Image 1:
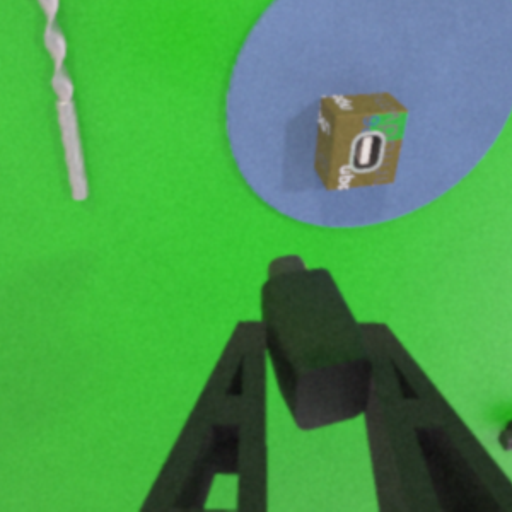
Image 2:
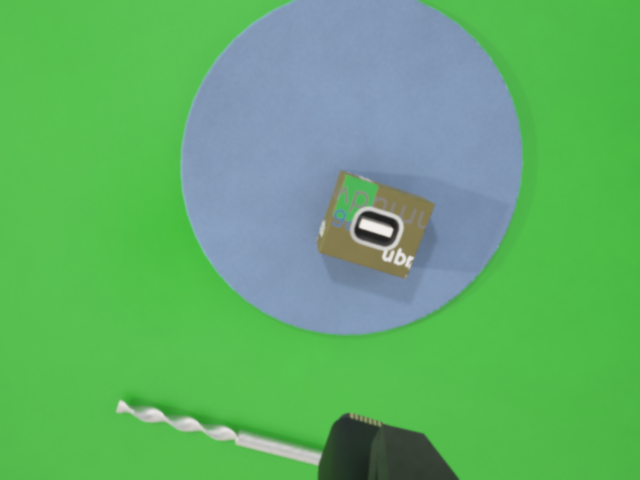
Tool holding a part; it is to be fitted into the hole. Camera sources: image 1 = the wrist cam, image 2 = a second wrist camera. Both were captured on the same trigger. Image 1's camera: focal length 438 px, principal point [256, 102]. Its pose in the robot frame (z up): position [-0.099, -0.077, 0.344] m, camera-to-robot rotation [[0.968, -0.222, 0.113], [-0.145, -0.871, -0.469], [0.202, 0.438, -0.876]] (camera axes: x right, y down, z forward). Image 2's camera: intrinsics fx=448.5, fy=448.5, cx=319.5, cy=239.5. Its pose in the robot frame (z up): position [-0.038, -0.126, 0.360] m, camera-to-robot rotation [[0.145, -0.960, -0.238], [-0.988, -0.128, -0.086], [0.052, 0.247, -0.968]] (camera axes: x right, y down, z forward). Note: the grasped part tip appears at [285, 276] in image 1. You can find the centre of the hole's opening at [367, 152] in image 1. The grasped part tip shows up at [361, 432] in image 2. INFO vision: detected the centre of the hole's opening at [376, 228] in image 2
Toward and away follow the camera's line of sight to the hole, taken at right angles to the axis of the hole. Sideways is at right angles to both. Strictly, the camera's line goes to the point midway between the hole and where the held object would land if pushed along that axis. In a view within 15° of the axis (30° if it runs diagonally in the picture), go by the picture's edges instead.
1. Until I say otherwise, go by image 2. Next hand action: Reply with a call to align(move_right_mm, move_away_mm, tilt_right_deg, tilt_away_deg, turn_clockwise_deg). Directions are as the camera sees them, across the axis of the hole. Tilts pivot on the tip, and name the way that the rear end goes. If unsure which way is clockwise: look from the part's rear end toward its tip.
align(18.9, -26.5, 4, 5, 1)

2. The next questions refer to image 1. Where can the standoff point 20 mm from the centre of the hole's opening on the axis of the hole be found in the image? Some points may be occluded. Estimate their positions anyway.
[403, 198]

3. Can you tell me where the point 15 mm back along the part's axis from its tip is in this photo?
[312, 342]

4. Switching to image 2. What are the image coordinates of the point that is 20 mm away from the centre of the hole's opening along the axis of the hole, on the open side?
[393, 250]

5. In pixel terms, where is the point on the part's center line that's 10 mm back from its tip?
[364, 468]

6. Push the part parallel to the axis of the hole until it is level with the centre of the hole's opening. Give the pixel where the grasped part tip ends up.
[343, 345]

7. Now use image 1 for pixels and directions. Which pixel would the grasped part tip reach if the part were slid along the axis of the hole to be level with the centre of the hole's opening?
[250, 170]

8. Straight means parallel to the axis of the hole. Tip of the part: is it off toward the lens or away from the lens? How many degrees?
Away from the lens, 5°

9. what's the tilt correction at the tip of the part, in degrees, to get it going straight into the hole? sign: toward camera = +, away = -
+5°
